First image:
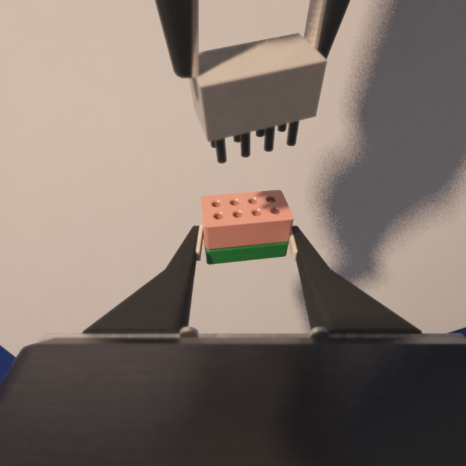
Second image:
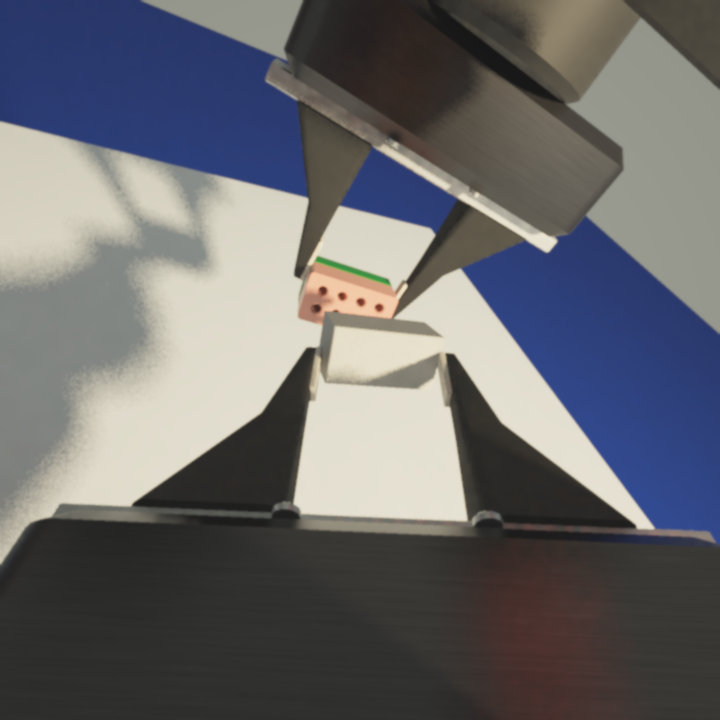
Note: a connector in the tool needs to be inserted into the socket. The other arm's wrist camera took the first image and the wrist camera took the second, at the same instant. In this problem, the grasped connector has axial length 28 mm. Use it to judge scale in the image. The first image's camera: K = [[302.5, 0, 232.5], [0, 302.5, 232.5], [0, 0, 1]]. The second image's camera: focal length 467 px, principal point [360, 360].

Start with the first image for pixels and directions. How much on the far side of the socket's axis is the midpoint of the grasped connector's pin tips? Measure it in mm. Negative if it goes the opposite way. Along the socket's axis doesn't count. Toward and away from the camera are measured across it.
-6.6
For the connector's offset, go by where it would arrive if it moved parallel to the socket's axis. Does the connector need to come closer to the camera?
No.
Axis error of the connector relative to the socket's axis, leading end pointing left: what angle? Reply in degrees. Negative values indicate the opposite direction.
-3
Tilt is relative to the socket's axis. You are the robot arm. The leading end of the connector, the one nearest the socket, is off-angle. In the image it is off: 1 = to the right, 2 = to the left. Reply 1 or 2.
1
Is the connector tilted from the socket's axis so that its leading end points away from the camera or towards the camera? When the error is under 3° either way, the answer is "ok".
Away
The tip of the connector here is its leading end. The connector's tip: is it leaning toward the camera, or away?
away
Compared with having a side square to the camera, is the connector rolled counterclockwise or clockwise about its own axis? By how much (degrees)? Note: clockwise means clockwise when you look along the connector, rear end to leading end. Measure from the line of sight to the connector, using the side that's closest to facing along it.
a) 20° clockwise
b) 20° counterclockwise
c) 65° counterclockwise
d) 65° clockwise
b
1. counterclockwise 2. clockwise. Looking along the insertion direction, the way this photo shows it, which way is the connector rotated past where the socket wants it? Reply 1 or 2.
1
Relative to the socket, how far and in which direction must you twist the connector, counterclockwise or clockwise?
Twist it 8° clockwise.
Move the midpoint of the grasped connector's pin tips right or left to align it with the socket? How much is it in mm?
Left, 1.3 mm
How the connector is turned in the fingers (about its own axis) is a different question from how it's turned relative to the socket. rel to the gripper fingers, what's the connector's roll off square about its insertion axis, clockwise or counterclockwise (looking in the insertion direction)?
clockwise
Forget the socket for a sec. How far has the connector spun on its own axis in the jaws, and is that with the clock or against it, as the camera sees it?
8 degrees with the clock
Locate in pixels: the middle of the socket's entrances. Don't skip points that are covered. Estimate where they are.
[245, 207]
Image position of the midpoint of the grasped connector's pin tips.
[253, 144]
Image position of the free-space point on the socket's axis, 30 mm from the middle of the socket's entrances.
[249, 141]
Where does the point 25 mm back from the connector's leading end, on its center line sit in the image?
[253, 67]
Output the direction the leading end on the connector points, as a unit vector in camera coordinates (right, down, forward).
[0.04, 0.57, 0.82]
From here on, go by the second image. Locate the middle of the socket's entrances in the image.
[347, 308]
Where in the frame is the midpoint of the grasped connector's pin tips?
[362, 330]
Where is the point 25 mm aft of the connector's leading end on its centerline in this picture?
[383, 357]
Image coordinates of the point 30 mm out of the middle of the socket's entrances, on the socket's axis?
[354, 343]
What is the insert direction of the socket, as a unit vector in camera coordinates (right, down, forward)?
[-0.10, -0.51, 0.86]
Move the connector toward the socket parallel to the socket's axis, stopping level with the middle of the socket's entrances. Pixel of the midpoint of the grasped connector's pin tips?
[354, 294]
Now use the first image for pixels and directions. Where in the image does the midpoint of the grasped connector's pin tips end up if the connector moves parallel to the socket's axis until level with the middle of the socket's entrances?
[248, 217]
